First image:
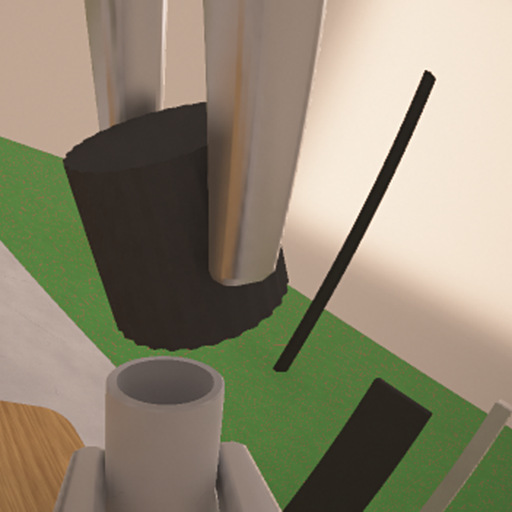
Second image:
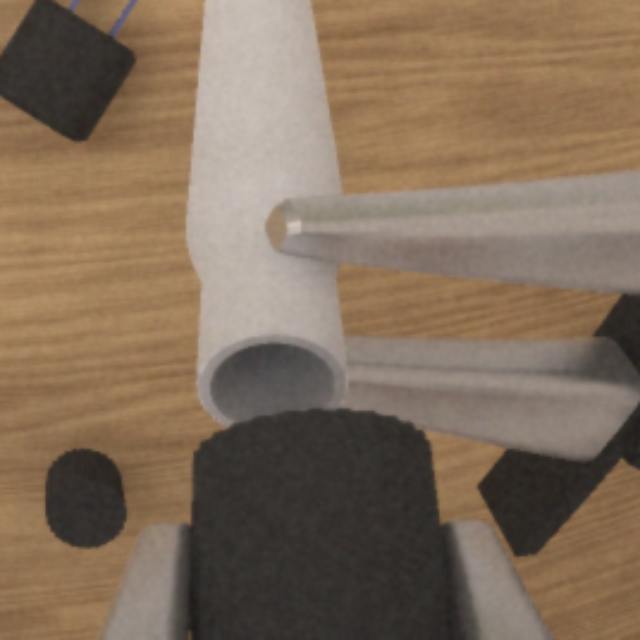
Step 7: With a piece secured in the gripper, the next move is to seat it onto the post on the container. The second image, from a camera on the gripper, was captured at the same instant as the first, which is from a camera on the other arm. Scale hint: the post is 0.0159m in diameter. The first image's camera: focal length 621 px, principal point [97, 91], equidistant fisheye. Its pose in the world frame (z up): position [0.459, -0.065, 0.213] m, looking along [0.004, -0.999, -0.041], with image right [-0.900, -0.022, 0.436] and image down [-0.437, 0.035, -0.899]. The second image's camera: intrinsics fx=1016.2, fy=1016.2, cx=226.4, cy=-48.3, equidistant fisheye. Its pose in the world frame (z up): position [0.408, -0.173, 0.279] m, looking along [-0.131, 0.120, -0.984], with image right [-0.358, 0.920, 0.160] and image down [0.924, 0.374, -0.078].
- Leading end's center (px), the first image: [201, 297]
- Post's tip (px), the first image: [165, 380]
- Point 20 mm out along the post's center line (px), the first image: [169, 239]
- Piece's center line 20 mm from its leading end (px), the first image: [160, 149]
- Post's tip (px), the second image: [272, 388]
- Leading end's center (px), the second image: [311, 459]
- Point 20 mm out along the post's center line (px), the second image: [277, 536]
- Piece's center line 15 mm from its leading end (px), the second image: [319, 610]
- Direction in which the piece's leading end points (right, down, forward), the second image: [0.00, -0.61, 0.79]
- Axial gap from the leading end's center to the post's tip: 12.9 mm
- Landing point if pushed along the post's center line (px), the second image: [305, 368]
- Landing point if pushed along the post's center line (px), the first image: [196, 386]

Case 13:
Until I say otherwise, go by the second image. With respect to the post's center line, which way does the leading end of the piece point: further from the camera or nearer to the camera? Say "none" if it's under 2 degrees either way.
Nearer

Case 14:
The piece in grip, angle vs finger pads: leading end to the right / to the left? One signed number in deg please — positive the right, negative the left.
-1

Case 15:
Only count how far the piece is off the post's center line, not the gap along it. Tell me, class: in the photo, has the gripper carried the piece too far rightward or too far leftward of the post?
It has carried it too far rightward.

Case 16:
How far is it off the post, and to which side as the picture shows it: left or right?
3.5 mm to the right

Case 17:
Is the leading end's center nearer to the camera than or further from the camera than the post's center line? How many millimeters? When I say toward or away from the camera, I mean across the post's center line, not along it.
Nearer, 2.6 mm

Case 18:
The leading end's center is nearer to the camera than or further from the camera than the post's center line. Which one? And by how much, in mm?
Nearer, 2.6 mm

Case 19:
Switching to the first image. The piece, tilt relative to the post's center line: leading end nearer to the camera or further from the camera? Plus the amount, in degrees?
Further, 10 degrees
